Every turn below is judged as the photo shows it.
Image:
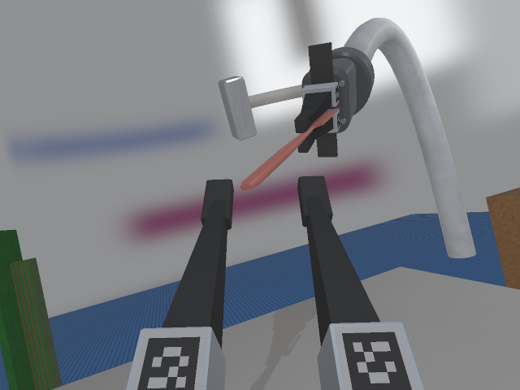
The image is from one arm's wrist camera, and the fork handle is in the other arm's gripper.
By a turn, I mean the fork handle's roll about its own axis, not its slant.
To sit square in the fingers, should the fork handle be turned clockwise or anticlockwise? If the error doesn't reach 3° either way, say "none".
Clockwise
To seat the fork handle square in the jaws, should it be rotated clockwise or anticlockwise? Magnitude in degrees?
19° clockwise
